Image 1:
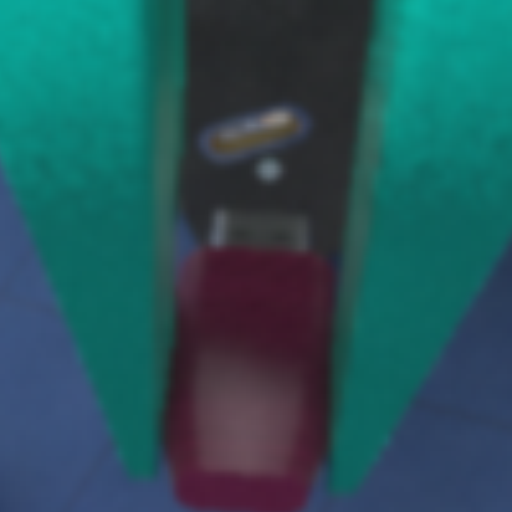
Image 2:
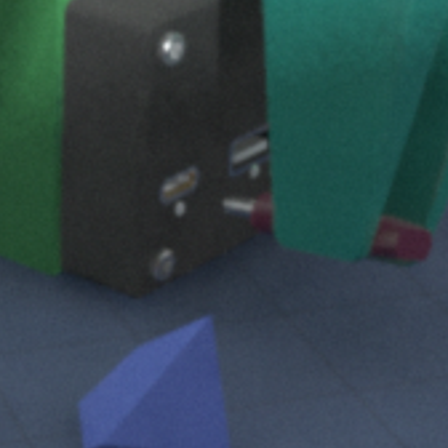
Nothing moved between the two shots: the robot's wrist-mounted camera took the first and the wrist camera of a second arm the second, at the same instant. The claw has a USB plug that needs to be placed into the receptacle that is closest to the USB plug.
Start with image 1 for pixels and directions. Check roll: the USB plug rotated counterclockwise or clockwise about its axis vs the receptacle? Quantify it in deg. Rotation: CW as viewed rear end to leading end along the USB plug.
clockwise, 22.1°

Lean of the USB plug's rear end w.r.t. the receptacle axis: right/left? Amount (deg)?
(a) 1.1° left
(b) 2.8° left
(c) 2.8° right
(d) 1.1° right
b

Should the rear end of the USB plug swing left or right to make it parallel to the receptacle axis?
right

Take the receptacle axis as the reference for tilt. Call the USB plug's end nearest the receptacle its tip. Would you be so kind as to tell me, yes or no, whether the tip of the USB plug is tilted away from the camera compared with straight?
Yes

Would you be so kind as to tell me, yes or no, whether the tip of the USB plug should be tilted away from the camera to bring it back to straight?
No

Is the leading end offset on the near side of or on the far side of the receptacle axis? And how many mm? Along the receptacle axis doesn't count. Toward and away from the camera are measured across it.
far side, 0.2 mm

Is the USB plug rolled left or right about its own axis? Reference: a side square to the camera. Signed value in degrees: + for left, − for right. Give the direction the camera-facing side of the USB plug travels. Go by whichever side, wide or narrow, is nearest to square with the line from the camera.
0.0
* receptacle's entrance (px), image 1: (254, 133)
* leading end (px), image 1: (262, 222)
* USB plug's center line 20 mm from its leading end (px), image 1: (249, 380)
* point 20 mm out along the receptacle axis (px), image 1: (253, 296)
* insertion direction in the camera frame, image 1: [0.05, -0.85, 0.52]
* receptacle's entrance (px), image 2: (179, 185)
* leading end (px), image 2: (237, 205)
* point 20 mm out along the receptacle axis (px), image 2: (281, 220)
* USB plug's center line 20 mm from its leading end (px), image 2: (343, 229)
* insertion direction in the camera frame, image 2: [-0.72, -0.31, 0.62]
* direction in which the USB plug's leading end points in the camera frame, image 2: [-0.71, -0.20, 0.67]
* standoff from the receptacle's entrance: 11.1 mm
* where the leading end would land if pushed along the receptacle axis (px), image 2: (181, 186)
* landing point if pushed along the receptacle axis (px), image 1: (262, 135)

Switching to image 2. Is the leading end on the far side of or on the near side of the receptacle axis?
far side

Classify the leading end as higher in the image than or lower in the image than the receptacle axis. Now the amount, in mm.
lower, 0.1 mm

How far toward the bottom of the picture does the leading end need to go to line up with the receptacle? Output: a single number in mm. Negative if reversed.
-0.1
